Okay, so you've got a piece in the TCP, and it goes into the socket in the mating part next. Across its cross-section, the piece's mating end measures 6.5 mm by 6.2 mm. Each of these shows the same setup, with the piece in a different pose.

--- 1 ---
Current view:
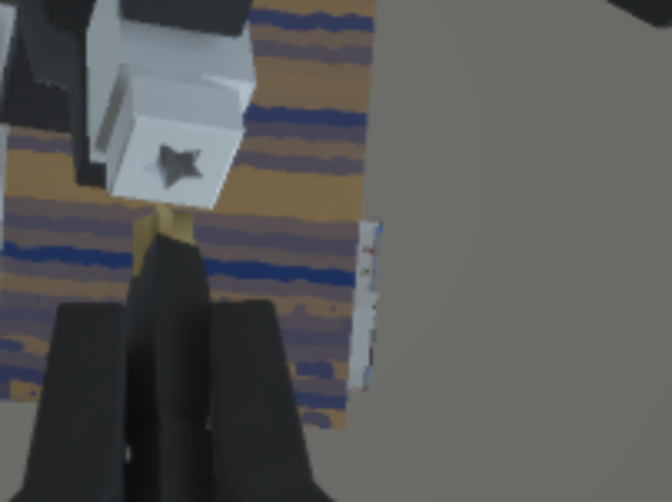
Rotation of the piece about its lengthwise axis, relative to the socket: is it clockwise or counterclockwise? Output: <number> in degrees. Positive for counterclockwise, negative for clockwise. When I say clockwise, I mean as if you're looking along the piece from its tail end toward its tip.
-11

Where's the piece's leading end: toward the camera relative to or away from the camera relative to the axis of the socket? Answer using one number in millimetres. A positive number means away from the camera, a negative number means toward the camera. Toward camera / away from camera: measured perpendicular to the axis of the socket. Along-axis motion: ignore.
2.9

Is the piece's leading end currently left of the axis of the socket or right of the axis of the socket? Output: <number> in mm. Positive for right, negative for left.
-1.5

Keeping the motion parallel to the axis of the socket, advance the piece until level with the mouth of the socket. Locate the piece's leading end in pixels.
(162, 185)

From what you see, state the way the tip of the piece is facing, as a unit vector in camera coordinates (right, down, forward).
[-0.03, -0.63, 0.77]

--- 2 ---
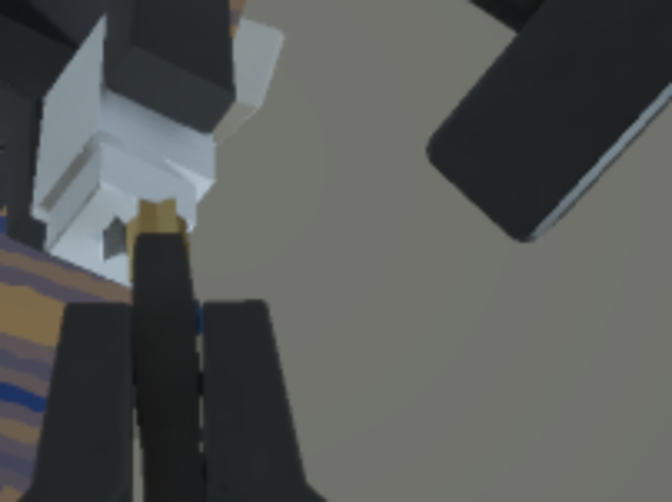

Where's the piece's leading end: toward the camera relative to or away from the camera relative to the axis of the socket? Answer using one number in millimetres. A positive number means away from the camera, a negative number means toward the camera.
-6.5

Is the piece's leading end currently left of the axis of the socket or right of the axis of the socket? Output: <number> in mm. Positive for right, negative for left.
3.9

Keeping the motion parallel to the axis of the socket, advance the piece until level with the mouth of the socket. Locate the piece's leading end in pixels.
(156, 198)

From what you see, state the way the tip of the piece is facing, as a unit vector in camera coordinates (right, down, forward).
[-0.07, -0.69, 0.72]

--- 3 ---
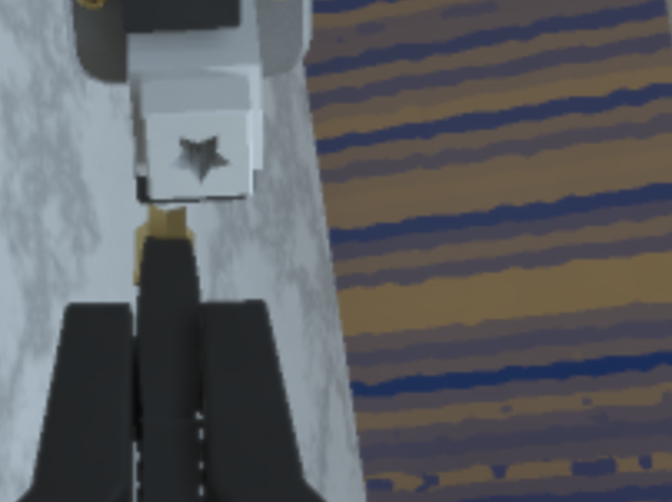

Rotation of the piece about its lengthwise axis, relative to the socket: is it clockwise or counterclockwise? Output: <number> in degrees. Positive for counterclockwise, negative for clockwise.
-8

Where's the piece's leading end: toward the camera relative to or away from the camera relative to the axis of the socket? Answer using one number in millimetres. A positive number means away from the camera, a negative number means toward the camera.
-0.3

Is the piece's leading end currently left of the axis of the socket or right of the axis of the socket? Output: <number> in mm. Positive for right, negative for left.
-3.9

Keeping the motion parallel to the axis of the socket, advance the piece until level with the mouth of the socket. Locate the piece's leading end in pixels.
(164, 156)

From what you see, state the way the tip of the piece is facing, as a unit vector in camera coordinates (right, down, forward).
[-0.03, -0.63, 0.77]

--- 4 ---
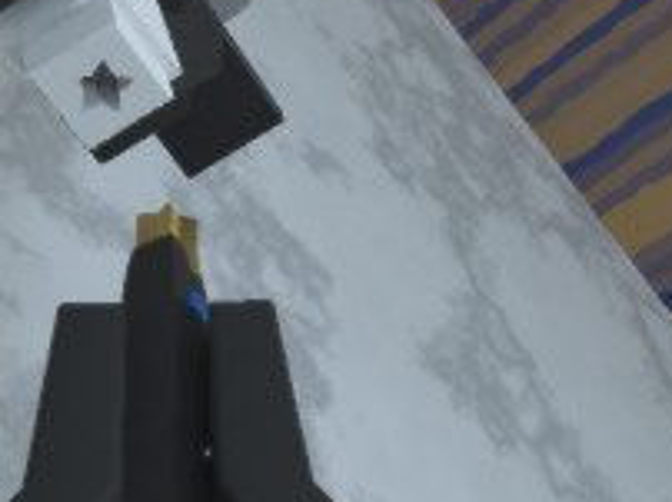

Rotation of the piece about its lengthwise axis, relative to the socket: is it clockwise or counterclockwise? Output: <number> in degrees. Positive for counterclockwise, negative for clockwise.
-3

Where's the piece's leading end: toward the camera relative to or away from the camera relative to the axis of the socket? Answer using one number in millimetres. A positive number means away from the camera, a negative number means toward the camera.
7.7

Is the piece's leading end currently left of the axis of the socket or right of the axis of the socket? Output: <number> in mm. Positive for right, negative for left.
2.9

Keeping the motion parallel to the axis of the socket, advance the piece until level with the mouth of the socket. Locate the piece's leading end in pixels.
(141, 136)

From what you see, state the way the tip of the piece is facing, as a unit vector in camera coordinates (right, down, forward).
[-0.03, -0.63, 0.77]

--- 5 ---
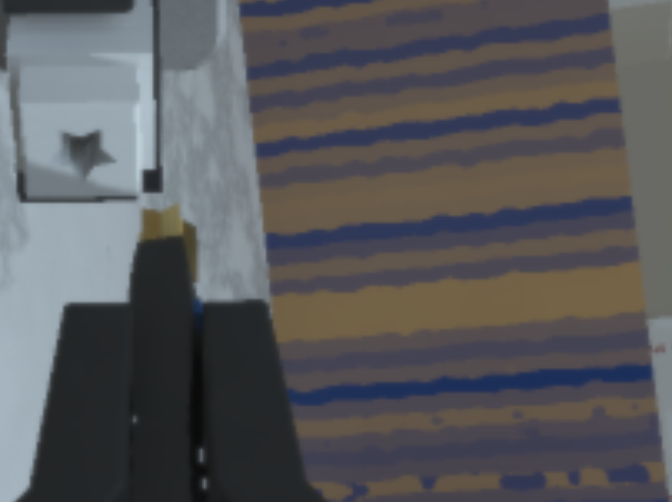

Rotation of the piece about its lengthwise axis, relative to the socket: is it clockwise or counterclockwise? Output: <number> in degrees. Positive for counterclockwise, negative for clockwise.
10

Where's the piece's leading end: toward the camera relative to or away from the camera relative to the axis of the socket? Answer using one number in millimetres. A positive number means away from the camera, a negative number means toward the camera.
9.4

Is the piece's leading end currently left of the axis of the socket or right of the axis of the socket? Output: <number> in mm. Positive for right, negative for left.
8.9

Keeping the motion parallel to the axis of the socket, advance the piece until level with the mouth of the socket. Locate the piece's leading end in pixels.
(165, 222)

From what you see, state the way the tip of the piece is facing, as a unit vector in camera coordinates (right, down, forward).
[-0.03, -0.63, 0.77]

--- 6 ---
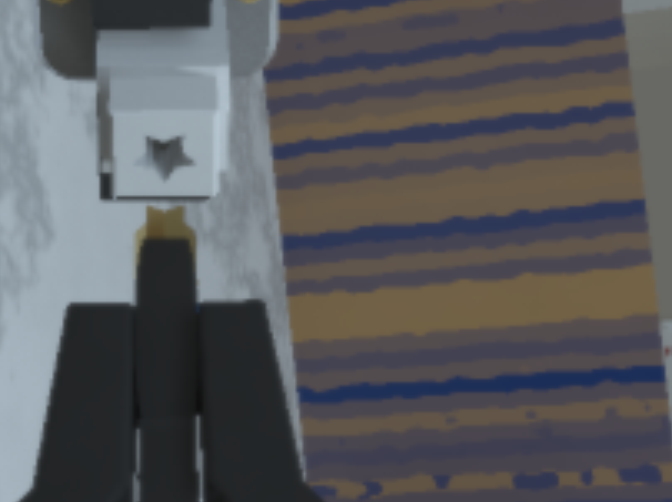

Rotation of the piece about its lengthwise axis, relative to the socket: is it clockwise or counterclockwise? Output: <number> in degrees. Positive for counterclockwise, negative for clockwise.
0

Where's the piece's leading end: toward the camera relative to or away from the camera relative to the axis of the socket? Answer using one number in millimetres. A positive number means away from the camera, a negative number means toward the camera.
0.0

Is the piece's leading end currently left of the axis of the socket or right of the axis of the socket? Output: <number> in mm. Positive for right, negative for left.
0.0

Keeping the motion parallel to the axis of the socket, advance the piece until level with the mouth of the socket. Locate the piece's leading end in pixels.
(164, 156)

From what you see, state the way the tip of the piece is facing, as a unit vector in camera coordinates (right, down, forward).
[-0.03, -0.63, 0.77]

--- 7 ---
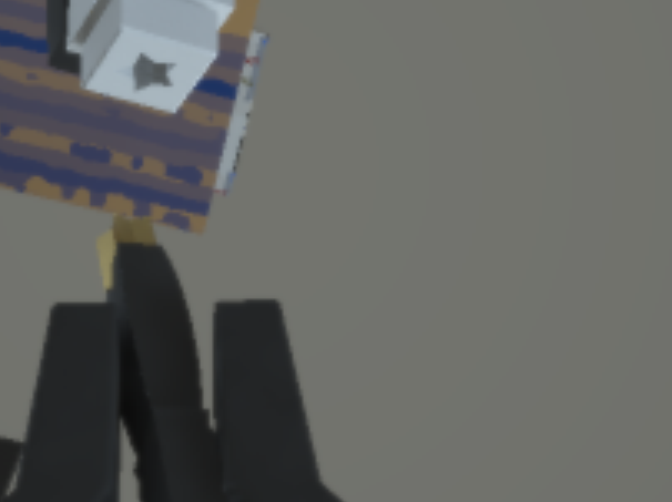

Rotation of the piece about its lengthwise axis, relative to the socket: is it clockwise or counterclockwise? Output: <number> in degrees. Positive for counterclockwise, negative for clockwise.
10

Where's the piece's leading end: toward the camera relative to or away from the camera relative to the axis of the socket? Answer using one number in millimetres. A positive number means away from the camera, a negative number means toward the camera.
-0.5

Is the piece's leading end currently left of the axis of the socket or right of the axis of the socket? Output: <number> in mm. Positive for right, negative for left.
-2.0

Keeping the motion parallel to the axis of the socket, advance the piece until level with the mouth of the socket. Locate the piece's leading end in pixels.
(131, 69)

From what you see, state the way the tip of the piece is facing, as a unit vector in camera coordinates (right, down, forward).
[-0.18, -0.57, 0.80]

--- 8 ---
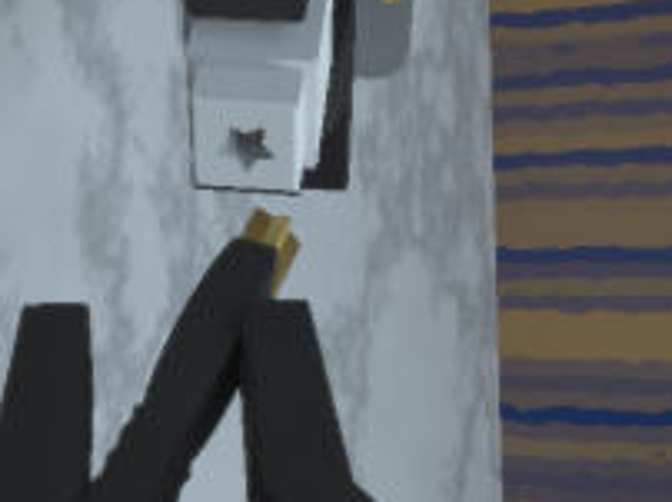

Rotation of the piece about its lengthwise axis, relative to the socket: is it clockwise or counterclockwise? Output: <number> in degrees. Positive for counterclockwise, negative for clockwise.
-2

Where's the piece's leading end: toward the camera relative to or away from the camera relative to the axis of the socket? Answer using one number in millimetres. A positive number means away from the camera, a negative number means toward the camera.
0.0

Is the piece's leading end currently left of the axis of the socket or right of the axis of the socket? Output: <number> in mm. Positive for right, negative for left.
4.7

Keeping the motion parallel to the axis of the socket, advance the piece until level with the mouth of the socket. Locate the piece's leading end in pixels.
(285, 155)

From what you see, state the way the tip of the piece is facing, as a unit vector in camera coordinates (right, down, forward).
[0.36, -0.60, 0.72]
